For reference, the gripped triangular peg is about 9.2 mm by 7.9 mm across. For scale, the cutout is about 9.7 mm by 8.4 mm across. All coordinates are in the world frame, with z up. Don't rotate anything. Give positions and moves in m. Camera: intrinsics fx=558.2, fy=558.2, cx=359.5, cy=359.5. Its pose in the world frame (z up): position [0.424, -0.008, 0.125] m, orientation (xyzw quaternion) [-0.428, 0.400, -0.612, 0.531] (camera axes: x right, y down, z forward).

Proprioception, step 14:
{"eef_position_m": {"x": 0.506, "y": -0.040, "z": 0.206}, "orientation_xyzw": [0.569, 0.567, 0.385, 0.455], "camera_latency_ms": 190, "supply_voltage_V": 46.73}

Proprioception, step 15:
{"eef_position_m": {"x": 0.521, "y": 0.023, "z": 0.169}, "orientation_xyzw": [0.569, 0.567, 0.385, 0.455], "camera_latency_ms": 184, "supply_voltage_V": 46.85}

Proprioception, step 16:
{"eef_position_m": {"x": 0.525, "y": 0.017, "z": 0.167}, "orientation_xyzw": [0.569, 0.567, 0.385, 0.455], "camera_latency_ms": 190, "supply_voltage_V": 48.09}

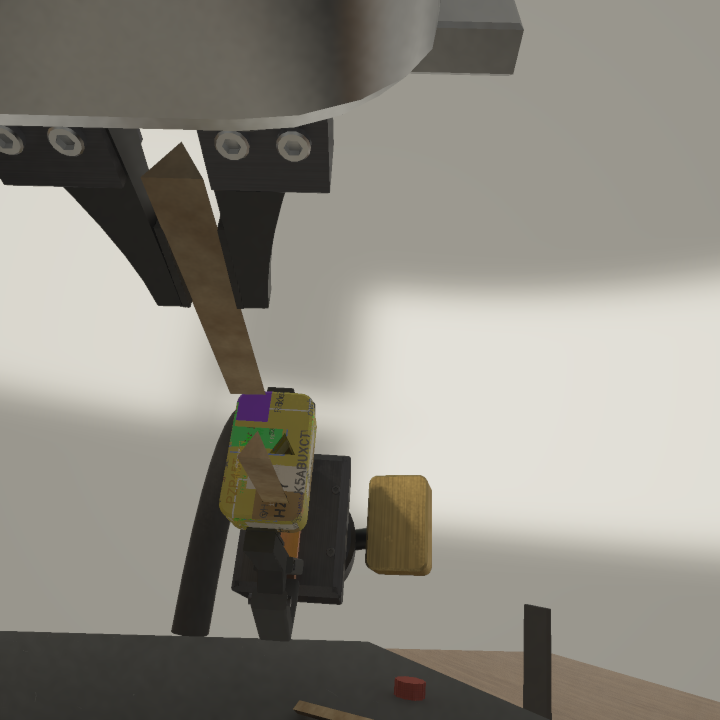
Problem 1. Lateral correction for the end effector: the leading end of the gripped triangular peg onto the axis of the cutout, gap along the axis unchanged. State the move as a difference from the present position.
{"x": 0.001, "y": 0.000, "z": 0.006}

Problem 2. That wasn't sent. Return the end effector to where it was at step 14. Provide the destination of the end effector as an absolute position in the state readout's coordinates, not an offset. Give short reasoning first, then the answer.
Now at {"x": 0.525, "y": 0.017, "z": 0.167}
Move by {"x": -0.019, "y": -0.057, "z": 0.039}
x: 0.525 - 0.019 = 0.506
y: 0.017 - 0.057 = -0.040
z: 0.167 + 0.039 = 0.206
Answer: {"x": 0.506, "y": -0.040, "z": 0.206}
